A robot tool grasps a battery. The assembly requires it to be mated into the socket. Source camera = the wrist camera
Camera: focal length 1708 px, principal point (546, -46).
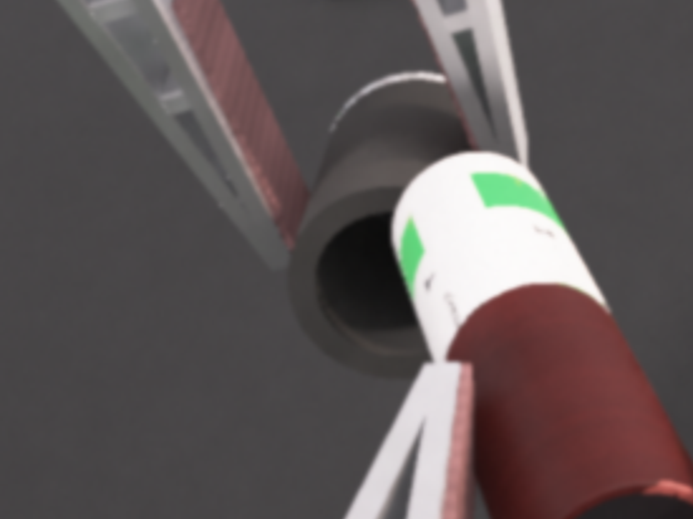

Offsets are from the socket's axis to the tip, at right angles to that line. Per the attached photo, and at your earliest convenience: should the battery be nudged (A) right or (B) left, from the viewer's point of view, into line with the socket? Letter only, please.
B

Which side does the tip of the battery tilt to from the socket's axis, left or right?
left

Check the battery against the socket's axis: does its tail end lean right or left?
right

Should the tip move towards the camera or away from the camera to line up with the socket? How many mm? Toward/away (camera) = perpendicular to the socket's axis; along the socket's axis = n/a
away, 12.0 mm

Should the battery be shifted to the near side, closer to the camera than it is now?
No

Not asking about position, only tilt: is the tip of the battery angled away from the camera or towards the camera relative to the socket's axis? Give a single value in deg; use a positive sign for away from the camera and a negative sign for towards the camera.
3

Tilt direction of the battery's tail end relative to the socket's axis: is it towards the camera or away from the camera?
towards

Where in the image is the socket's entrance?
(395, 284)

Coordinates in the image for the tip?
(470, 223)

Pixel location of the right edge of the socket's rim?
(475, 297)

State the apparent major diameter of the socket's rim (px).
162 px

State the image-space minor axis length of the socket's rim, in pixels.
142 px

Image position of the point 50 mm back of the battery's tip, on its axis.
(582, 473)

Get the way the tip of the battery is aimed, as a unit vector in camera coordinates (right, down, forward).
[-0.24, -0.30, 0.92]

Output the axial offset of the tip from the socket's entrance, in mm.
4.3 mm

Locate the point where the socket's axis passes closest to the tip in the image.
(391, 302)

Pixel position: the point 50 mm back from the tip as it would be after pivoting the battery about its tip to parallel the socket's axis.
(436, 484)

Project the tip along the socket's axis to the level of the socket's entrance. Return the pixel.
(472, 207)
